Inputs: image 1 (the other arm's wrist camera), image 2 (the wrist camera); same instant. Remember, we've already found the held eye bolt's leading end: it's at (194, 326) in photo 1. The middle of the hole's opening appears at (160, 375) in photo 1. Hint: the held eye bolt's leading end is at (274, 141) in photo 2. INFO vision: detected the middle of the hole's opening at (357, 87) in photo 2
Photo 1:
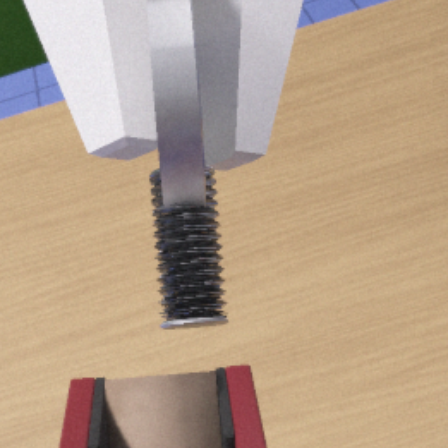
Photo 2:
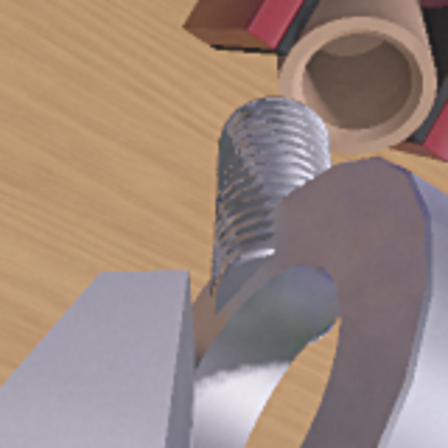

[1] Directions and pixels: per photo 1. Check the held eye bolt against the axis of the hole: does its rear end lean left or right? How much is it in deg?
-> 0 degrees
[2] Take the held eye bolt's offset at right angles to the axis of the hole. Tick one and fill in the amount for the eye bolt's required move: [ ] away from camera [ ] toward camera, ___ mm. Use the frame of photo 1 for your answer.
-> Toward camera, 6.1 mm
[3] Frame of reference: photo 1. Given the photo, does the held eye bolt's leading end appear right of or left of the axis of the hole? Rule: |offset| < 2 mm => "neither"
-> Right
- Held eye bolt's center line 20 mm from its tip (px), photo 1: (183, 186)
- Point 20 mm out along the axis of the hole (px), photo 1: (149, 224)
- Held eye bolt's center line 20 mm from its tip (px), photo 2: (276, 284)
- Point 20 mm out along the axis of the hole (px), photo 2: (374, 214)
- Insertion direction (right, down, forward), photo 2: [-0.01, -0.49, 0.87]
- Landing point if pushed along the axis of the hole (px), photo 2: (273, 105)
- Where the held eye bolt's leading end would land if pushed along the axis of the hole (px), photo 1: (198, 372)
